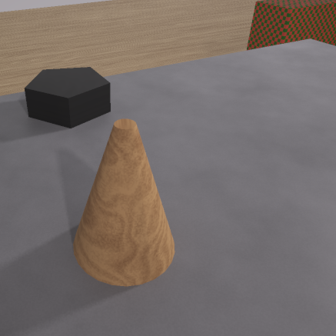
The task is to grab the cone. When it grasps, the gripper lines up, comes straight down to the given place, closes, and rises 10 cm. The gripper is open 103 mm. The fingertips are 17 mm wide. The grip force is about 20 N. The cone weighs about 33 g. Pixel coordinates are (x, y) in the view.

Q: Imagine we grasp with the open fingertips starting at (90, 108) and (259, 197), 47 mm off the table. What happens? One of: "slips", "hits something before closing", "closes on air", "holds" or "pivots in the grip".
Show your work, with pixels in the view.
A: Way in: clear.
Between the pads: nothing. They close 5 mm to the side of it.
Answer: closes on air
